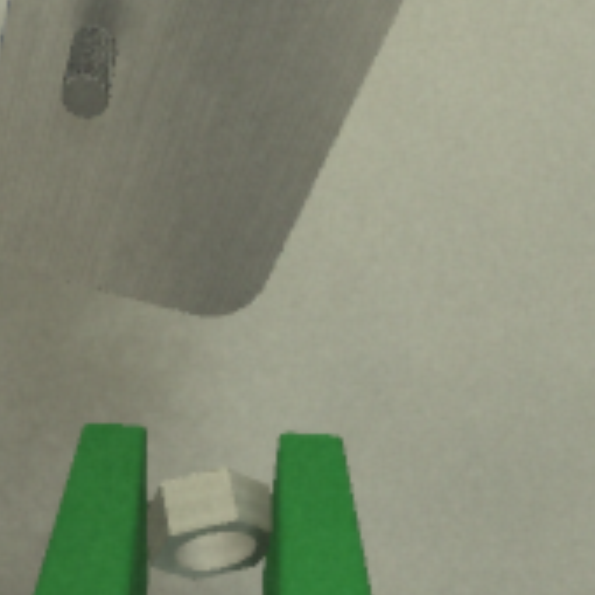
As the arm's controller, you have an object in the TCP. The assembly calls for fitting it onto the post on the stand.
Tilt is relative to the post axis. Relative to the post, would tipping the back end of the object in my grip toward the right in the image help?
No

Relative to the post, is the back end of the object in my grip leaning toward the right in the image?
Yes

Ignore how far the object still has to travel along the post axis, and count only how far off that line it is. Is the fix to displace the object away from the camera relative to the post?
Yes

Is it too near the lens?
Yes

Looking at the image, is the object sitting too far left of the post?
No

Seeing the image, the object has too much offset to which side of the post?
The right

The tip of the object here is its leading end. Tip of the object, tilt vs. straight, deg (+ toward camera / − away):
9°

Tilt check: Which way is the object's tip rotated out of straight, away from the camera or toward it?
The tip is rotated 9° toward the camera.
